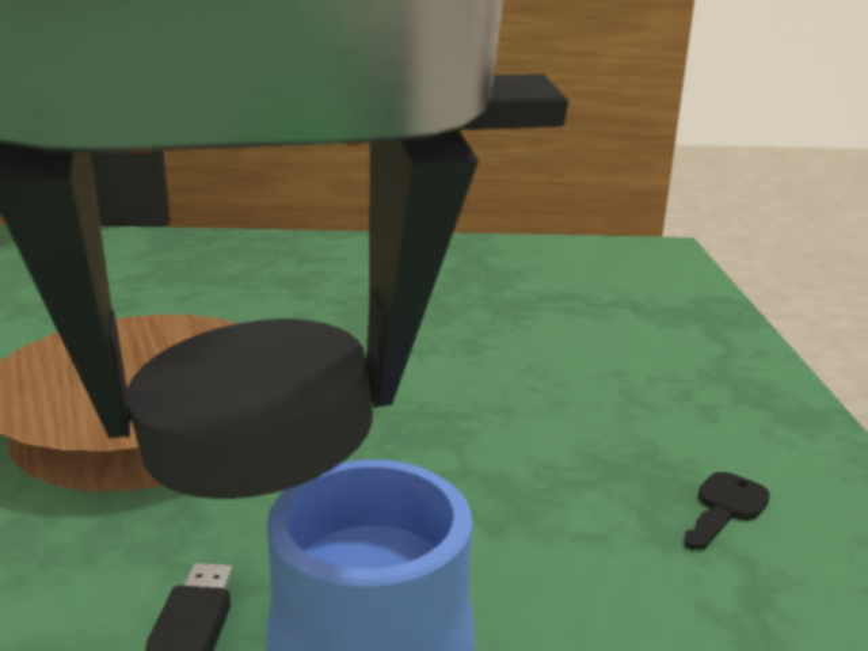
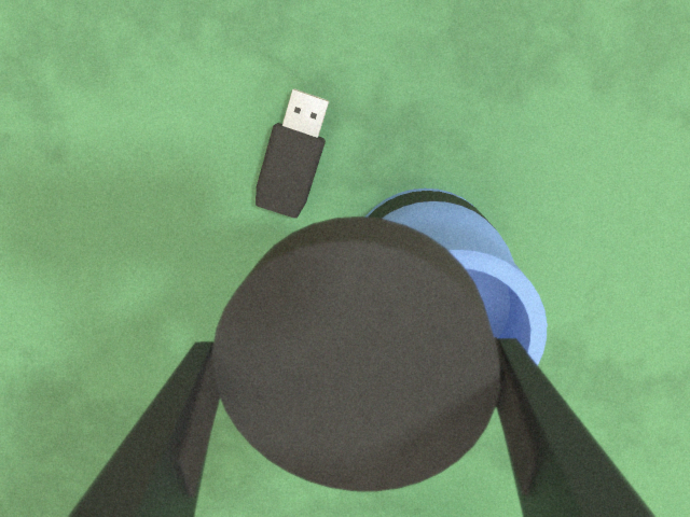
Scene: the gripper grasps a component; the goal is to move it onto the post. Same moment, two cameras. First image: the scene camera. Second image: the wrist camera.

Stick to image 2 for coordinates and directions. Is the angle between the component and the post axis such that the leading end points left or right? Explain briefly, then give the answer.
Leading end at [359, 337]
10 mm back along its center line: [354, 361]
If it were straight, that would be at [360, 361]
The difference has a component of 5.5 px left
At about 5.15 px/mm, that's 5.5 / 5.15 = 1.1 mm
Its back end leans asin(1.1 / 10) = 6° that way, so its leading end points right
Answer: right
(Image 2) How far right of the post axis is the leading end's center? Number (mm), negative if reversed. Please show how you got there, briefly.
Leading end at [359, 337], post at [452, 340]
Gap along the axis ≈ 19.4 mm
Pushed straight on, it lands at [358, 299]
Its miss has a component of 82.5 px left
Scale that way ≈ 4.03 px/mm
Offset = 82.5 / 4.03 = 20.5 mm
Answer: -20.5
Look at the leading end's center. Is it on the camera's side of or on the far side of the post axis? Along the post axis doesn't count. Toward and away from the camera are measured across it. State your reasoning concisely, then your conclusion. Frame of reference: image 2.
Image 2: leading end at [359, 337], post at [452, 340]
Image 1: leading end at [259, 429], post at [370, 513]
Let g be the gap along the axis, d the offset away from image 2's camera, and s the offset to the right in image 2
s ≈ -20.4 mm
In image 2 it looks -6.8 mm out along the axis: 0.51 g + 0.85 d + 0.13 s = -6.8
In image 1 it looks 19.7 mm out along the axis: 0.81 g - 0.54 d + 0.24 s = 19.7
Solving: g = 19.4 mm, d = -16.5 mm
Answer: camera's side
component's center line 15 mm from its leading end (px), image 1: [248, 372]
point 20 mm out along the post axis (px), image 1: [369, 440]
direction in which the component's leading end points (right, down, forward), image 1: [0.08, 0.90, 0.44]
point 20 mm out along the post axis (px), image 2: [468, 385]
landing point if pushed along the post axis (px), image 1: [264, 498]
